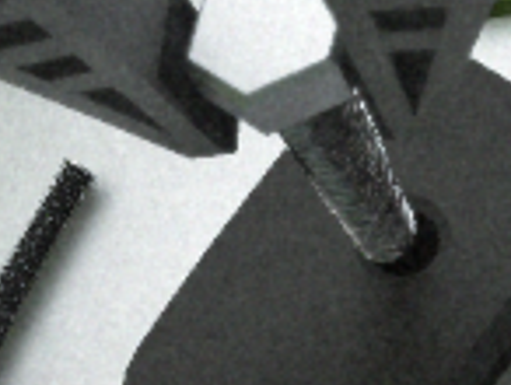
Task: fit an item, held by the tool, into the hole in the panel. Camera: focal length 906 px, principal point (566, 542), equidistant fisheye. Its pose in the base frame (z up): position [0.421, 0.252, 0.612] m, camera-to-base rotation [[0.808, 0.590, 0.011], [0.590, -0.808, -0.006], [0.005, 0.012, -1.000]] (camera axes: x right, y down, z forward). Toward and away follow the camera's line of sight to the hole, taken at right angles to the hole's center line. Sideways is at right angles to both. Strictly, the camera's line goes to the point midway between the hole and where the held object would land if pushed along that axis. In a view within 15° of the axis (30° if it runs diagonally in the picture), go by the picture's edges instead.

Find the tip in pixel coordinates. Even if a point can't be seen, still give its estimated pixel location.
(385, 232)
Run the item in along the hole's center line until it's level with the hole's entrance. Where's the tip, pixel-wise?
(392, 243)
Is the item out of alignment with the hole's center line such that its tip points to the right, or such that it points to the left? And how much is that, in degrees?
0°
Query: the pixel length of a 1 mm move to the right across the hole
6.3
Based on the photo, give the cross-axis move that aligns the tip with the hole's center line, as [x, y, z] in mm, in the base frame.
[0.9, 1.6, 0.0]
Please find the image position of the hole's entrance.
(402, 239)
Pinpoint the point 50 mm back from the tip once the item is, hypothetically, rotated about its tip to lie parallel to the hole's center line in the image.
(296, 81)
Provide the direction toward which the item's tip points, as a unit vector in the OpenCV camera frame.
[-0.01, 0.00, 1.00]
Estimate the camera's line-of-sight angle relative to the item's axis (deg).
22°
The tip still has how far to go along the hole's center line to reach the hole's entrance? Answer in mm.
5.6 mm
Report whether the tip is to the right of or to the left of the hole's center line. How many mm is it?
left, 1.8 mm
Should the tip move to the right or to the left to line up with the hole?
right
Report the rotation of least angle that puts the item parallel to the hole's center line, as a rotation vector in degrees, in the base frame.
[0, 0, 0]
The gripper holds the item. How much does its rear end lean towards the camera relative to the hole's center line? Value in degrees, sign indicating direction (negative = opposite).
0
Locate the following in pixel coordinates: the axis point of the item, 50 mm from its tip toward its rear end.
(297, 77)
